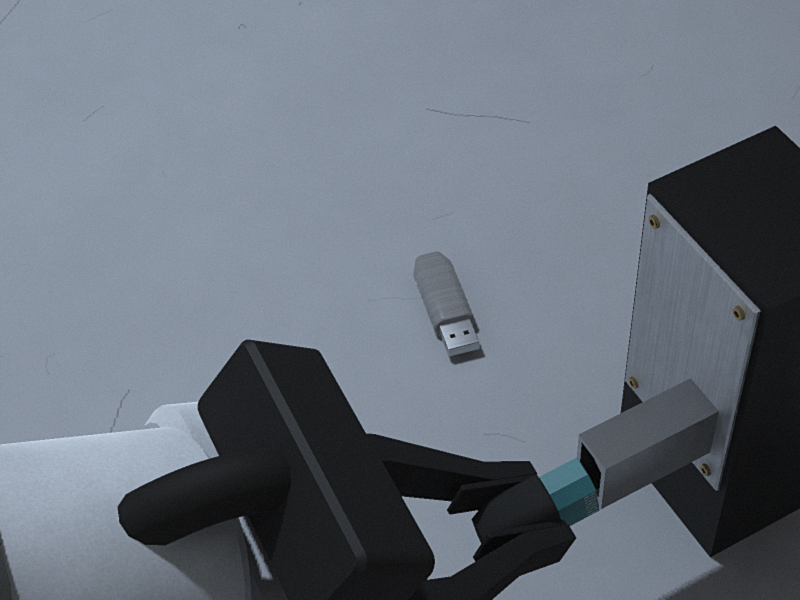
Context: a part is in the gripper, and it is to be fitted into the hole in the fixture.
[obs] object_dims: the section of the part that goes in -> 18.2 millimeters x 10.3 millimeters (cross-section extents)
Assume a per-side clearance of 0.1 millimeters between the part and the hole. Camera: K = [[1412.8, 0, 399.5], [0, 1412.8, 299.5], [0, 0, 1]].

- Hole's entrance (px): (590, 472)
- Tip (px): (589, 486)
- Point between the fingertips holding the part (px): (544, 510)
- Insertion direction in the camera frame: [0.88, -0.40, 0.27]
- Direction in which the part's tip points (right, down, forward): [0.89, -0.45, 0.09]
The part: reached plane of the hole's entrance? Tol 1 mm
No
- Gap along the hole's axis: 8.8 mm
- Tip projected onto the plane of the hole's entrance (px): (615, 472)
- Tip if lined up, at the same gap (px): (564, 485)
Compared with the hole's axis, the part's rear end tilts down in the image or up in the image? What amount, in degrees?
Down, 1°
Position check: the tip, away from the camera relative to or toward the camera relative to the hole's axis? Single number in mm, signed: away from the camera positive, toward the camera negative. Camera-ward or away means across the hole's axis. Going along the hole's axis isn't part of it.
-18.9
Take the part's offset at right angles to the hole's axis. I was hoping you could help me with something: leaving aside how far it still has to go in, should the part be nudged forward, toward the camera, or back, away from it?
back
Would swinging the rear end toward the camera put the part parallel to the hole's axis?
Yes
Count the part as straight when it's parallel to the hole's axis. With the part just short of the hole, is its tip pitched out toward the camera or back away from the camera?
Out toward the camera
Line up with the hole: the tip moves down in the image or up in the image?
Up
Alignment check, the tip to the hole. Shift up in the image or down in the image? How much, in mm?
Up, 3.3 mm
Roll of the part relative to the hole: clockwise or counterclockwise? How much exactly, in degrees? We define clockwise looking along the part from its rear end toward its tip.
Clockwise, 1°
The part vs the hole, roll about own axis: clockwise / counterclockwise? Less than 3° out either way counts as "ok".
ok
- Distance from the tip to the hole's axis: 19.2 mm
